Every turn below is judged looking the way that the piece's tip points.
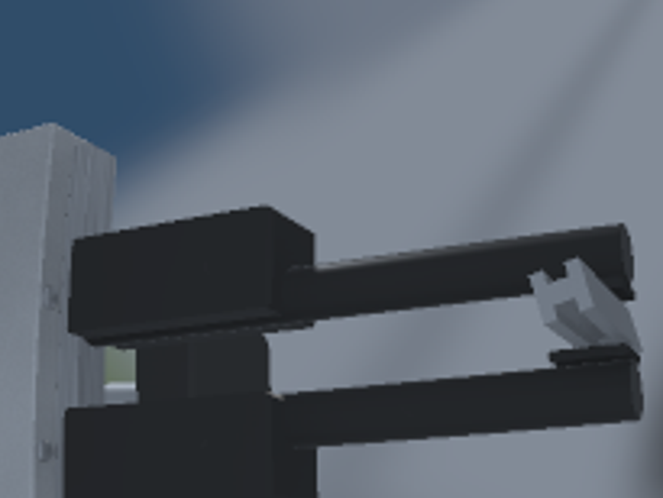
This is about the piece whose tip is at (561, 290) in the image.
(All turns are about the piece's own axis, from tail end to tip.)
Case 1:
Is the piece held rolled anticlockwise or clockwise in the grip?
Clockwise

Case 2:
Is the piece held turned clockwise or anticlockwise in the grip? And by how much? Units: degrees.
Clockwise, 14 degrees
